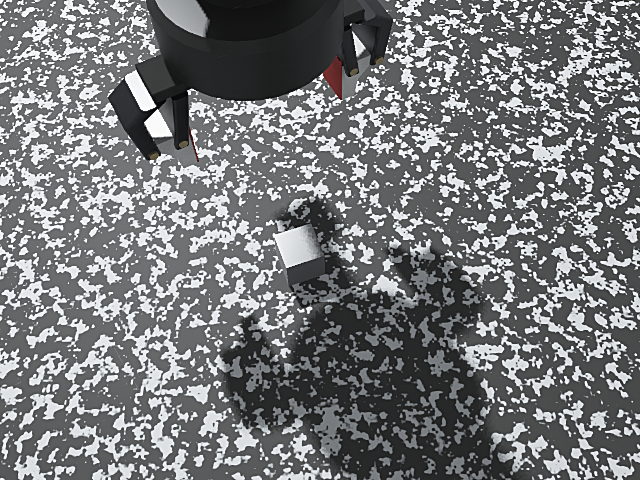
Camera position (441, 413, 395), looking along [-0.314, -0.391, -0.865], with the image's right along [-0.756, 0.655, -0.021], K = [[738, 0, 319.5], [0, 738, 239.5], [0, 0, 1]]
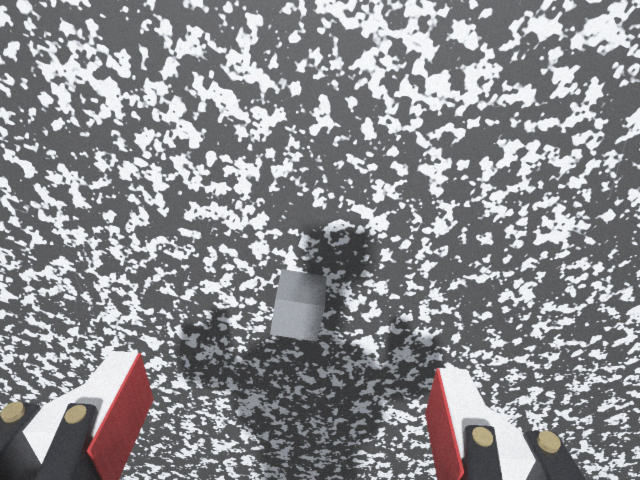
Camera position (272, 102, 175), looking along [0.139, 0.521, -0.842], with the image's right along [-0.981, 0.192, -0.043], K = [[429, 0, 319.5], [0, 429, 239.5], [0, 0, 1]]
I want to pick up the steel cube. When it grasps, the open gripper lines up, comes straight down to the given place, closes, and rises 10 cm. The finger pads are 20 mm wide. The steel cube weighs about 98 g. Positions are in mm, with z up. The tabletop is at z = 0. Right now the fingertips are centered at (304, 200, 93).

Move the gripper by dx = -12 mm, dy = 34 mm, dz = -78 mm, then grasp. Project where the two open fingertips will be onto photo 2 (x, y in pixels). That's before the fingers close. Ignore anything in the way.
(260, 291) and (431, 299)

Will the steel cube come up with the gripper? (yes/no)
yes

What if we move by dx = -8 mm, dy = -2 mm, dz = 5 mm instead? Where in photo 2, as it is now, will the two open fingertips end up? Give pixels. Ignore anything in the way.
(166, 384) and (464, 400)

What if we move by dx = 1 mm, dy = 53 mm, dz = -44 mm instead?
(231, 377) and (416, 387)
